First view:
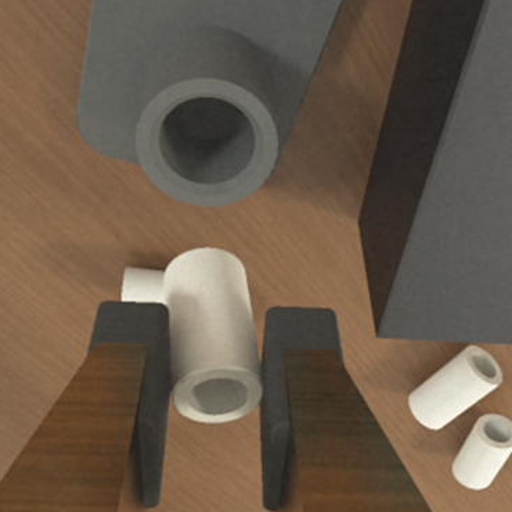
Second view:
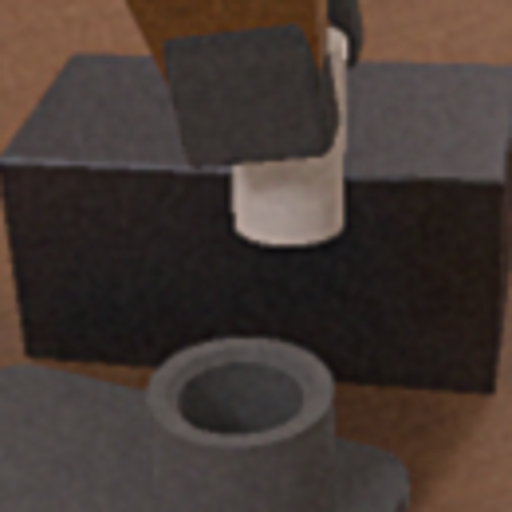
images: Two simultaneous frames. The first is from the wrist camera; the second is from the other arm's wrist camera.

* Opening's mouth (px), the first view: [206, 147]
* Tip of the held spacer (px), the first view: [204, 279]
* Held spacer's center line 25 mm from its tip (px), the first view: [217, 392]
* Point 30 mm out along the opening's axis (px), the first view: [200, 250]
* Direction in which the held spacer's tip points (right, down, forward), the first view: [-0.10, -0.79, 0.60]
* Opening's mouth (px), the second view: [239, 389]
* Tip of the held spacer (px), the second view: [288, 222]
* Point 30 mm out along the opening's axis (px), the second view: [228, 210]
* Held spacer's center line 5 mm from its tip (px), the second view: [288, 188]
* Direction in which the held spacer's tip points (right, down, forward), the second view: [0.04, 0.89, 0.45]
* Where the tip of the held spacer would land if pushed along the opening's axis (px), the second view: [295, 391]
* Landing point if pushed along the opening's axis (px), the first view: [209, 183]
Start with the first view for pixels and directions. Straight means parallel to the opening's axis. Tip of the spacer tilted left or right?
Left
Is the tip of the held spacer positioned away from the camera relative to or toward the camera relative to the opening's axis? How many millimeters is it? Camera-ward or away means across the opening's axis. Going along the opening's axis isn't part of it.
Away, 8.1 mm
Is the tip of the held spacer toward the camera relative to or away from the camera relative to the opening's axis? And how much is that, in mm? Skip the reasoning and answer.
Away, 8.1 mm
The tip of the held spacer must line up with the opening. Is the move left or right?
Left
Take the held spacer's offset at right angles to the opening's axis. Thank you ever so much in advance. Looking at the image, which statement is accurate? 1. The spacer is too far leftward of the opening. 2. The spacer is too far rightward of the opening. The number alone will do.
2
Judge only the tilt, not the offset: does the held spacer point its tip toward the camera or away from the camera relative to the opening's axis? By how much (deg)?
Toward, 1 deg
